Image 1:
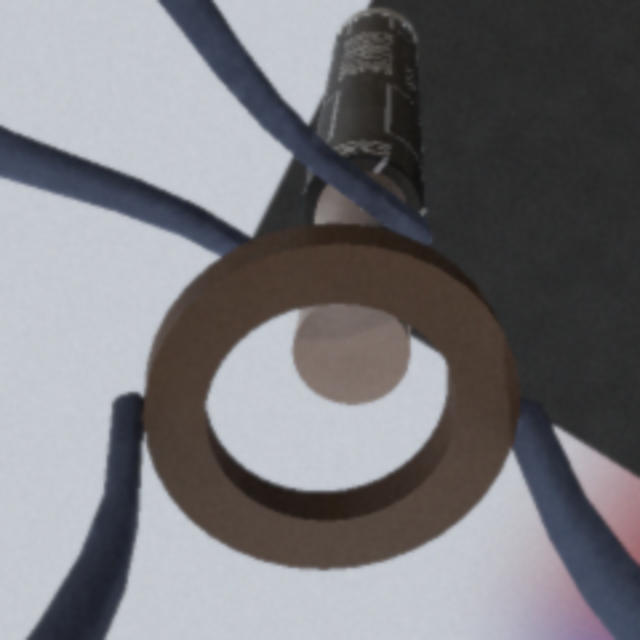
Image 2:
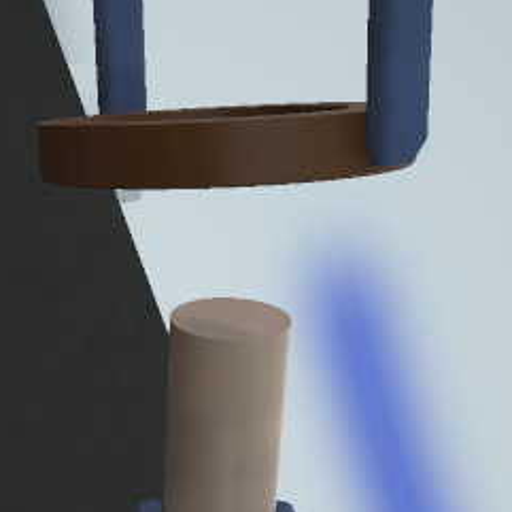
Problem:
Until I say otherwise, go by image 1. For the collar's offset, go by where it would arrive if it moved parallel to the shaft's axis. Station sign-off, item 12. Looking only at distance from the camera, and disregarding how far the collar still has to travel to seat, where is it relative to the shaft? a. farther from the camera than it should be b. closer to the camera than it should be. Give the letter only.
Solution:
b

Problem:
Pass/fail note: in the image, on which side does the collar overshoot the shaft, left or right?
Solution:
Left

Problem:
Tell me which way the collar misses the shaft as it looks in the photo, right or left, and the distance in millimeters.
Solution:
Left, 2.3 millimeters

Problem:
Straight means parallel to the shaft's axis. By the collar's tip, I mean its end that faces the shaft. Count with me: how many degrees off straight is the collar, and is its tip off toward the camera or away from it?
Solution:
2 degrees, toward the camera.

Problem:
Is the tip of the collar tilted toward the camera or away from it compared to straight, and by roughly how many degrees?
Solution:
Toward the camera, 2°

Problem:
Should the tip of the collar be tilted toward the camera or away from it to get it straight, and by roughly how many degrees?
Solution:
Away from the camera, 2°

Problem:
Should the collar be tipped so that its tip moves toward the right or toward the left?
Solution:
Its tip should move toward the right.
